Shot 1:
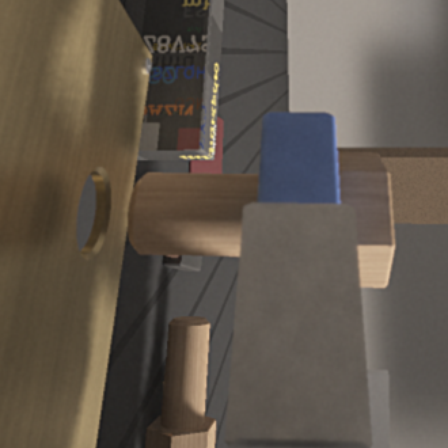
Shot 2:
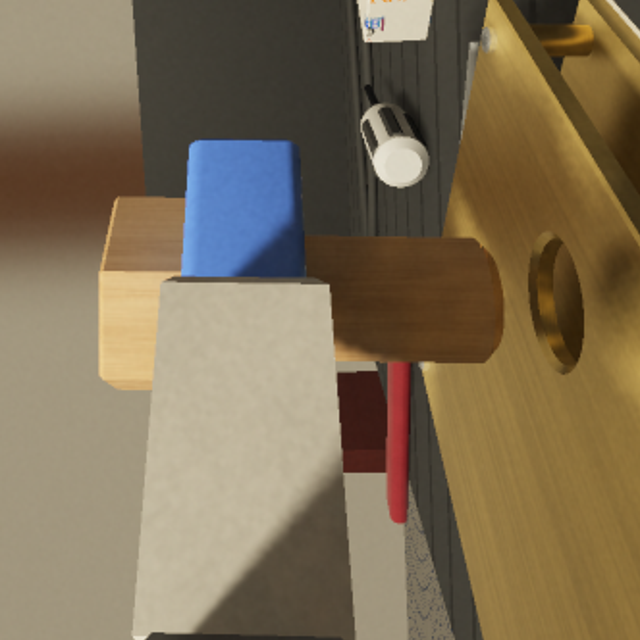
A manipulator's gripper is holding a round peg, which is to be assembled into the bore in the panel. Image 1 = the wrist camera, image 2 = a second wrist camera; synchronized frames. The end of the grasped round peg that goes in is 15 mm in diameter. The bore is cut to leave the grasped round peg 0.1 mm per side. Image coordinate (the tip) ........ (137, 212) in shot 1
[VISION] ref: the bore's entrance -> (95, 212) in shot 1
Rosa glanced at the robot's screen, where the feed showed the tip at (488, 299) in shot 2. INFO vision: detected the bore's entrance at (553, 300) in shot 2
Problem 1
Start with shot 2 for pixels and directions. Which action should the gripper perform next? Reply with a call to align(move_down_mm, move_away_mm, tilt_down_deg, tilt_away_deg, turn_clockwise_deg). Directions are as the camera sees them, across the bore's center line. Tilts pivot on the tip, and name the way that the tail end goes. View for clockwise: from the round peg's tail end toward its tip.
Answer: align(0.1, 0.0, 0, 0, 0)
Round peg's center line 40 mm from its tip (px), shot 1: (346, 215)
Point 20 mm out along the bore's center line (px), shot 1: (199, 214)
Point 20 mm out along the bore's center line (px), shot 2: (392, 298)
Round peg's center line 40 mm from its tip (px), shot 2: (168, 294)
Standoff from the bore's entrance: 8.1 mm
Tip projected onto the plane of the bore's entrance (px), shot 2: (553, 300)
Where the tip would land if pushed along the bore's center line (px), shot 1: (95, 211)

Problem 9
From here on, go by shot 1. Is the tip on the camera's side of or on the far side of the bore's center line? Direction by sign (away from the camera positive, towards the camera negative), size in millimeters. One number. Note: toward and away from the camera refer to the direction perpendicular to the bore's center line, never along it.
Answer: 0.1
